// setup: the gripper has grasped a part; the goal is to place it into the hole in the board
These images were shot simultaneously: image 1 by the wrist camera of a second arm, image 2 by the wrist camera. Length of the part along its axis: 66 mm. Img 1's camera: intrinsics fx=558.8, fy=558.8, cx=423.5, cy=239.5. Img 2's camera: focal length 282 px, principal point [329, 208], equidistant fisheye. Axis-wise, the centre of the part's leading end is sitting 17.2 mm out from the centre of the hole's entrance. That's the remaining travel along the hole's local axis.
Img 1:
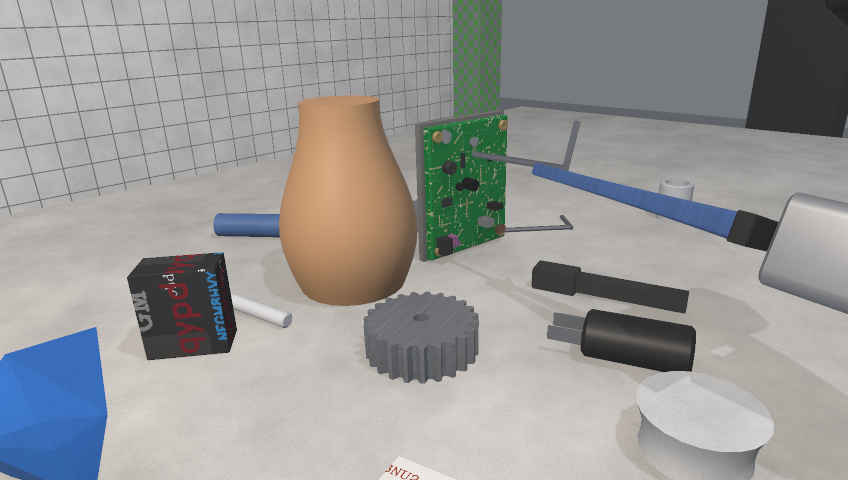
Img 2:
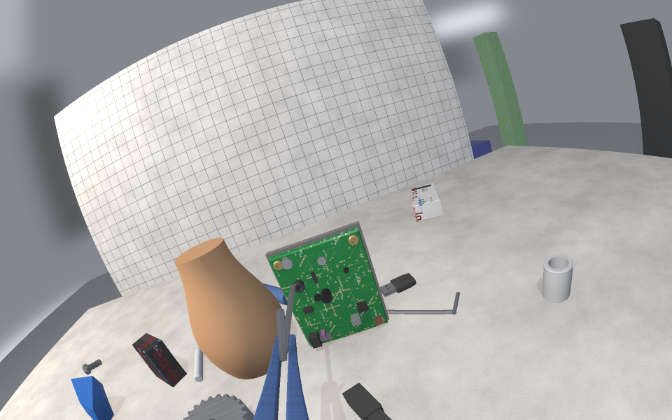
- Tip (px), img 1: [473, 154]
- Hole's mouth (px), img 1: [452, 168]
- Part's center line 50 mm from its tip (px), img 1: [541, 164]
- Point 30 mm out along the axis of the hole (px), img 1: [487, 178]
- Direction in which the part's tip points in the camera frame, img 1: [-0.61, -0.22, 0.76]
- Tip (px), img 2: [292, 286]
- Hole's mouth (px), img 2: [298, 288]
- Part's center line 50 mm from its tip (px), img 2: [286, 335]
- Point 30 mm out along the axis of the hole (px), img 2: [297, 313]
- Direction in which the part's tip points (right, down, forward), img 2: [-0.06, -0.19, 0.98]
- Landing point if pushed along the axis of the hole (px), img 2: [294, 274]
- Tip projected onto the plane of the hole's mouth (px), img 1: [453, 149]
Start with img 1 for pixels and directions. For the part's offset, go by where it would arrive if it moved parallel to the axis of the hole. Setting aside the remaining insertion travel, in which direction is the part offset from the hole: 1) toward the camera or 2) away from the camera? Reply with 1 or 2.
1
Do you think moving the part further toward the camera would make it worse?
Yes
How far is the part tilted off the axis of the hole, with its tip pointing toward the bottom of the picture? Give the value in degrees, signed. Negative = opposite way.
3
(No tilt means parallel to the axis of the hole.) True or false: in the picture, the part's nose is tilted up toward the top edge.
False
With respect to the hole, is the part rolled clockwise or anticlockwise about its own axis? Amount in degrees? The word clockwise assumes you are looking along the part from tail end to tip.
Hard to tell from this view: somewhere between 55 deg clockwise and 8 deg clockwise. I'd look again from closer, or from another side.
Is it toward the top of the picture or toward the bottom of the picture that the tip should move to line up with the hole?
Down
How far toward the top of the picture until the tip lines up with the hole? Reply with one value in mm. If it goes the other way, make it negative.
-11
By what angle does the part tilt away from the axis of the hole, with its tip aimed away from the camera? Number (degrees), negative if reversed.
1
